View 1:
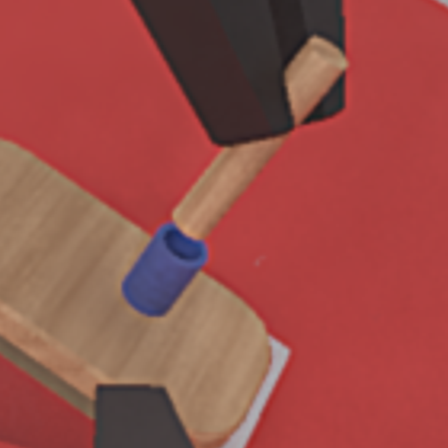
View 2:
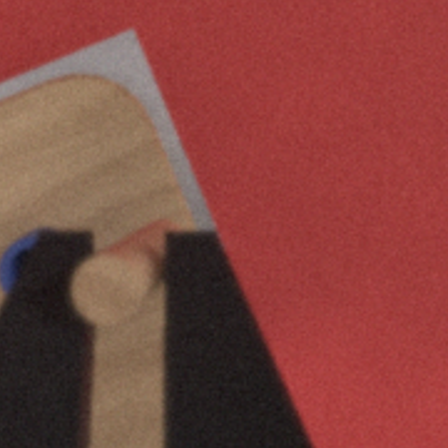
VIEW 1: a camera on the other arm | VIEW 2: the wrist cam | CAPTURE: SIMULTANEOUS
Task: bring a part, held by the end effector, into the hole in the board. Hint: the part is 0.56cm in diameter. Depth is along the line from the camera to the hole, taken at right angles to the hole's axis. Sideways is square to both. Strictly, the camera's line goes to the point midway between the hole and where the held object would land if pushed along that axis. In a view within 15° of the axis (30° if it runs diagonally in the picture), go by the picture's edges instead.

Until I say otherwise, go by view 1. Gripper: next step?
Swing the part's back end 3° left and 7° toward the camera, pivoting on its tip. Move the part 0.8 mm right and 17.3 mm away from the camera. Then push it straight in.
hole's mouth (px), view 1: [182, 244]
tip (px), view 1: [190, 224]
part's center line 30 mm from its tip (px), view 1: [321, 61]
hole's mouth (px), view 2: [33, 272]
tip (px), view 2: [163, 244]
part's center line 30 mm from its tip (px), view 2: [108, 287]
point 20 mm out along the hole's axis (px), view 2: [8, 299]
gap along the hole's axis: 17.3 mm
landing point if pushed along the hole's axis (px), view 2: [165, 228]
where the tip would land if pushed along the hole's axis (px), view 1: [134, 303]
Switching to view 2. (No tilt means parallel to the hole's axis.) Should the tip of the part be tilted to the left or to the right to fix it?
The tip should be tilted to the left.
